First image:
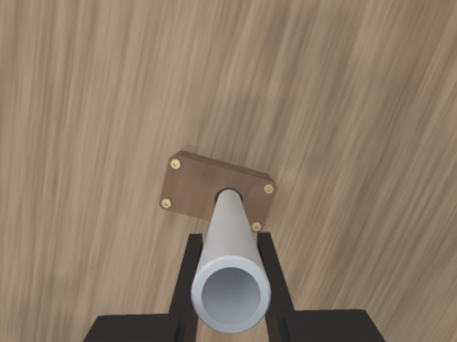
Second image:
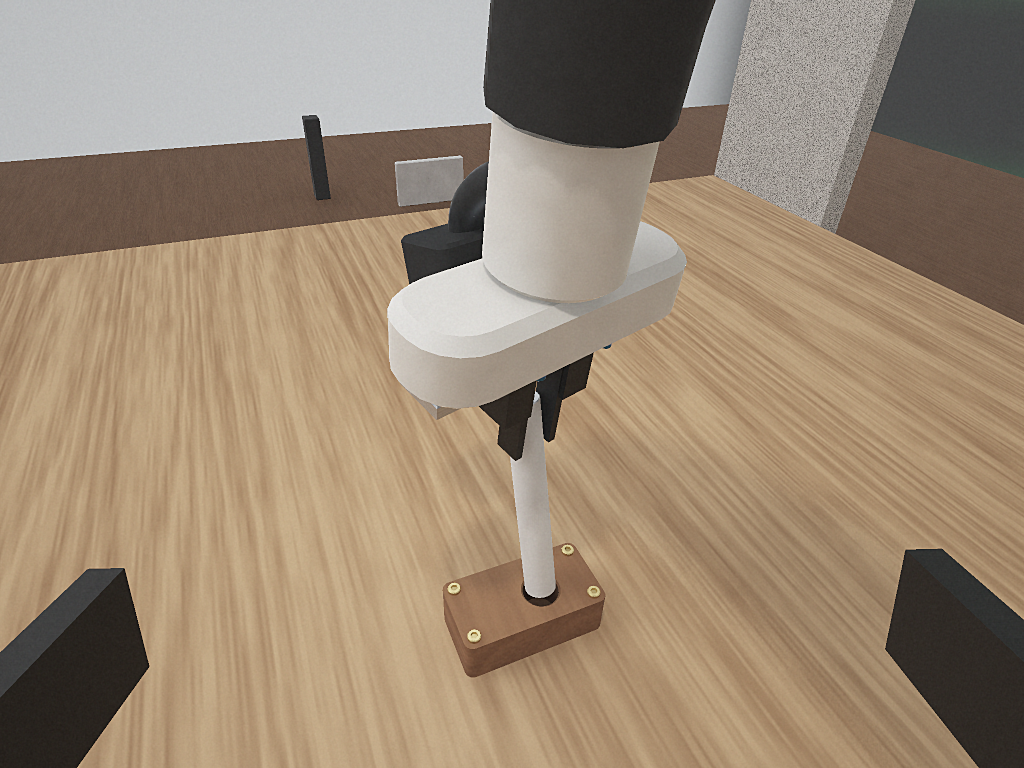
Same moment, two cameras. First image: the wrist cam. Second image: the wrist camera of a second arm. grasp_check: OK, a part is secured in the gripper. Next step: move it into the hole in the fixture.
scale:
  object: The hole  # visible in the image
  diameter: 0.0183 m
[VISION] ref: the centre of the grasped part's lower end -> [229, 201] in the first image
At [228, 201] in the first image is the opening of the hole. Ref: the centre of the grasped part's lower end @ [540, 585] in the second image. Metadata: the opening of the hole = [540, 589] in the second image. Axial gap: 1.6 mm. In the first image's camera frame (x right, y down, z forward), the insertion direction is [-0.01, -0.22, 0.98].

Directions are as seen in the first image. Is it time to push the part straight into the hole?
Not yet. Tilt the part's back end 10° farther from the camera, pivoting on its leading end. Then guide it straight in.
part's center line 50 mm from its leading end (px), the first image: [229, 219]
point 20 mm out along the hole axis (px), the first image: [228, 213]
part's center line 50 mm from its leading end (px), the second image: [532, 507]
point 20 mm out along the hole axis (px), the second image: [542, 563]
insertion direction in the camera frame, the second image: [-0.03, 0.81, 0.59]
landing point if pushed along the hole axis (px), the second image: [540, 587]
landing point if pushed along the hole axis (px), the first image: [229, 200]

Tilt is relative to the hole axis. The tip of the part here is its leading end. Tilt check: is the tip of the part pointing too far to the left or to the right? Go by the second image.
right
